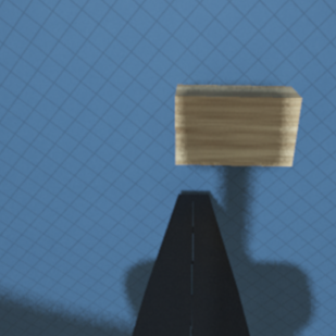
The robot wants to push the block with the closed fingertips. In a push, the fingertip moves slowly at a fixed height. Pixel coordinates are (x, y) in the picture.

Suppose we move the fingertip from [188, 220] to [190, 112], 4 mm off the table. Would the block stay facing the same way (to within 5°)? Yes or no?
No

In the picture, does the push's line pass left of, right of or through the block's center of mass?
Left of it

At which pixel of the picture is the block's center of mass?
[233, 125]

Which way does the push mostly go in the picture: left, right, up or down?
up
